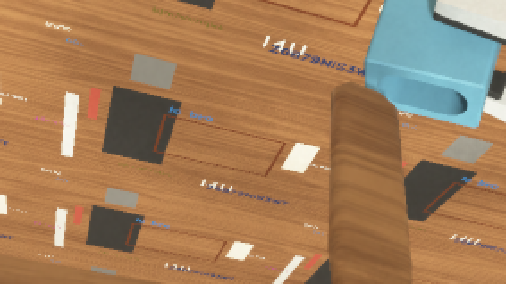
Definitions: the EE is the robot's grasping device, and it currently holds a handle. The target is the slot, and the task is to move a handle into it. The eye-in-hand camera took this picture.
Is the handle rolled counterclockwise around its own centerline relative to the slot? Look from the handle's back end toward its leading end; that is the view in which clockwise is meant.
no
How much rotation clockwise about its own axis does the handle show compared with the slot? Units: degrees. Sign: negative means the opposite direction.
21
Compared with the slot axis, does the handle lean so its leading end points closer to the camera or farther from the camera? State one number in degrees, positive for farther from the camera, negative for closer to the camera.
31
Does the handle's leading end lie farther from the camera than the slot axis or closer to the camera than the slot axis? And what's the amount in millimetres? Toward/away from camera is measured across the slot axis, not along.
closer, 2 mm
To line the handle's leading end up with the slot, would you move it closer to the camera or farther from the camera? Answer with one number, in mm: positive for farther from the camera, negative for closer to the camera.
2
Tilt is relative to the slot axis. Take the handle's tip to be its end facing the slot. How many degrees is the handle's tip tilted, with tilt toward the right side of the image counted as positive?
-11°
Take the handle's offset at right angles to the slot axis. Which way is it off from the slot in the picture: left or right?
Left
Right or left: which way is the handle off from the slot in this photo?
It's off to the left.
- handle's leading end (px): [363, 93]
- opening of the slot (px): [422, 95]
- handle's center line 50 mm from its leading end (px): [371, 266]
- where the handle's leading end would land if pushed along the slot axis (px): [370, 72]
